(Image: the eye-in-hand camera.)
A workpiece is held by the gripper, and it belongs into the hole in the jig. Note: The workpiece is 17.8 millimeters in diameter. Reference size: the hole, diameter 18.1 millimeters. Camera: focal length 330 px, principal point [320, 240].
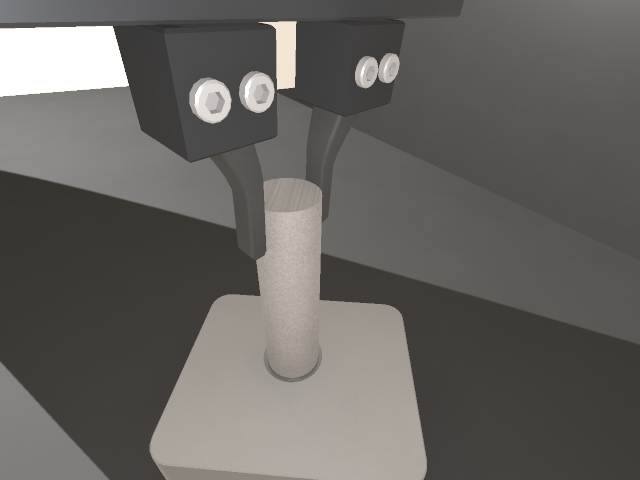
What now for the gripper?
It's lined up and straight, so push it straight in.
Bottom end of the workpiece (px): [293, 354]
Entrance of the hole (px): [293, 354]
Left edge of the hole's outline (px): [267, 357]
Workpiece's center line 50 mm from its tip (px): [287, 241]
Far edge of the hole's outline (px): [292, 334]
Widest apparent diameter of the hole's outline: 51 px
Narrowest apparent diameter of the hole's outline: 44 px
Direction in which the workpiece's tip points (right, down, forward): [-0.02, 0.81, 0.58]
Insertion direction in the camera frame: [-0.02, 0.81, 0.58]
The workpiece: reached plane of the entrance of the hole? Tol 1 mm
Yes
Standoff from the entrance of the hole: 0.2 mm
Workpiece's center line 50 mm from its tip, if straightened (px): [287, 241]
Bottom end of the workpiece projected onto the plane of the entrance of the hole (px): [293, 355]
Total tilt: 0 deg
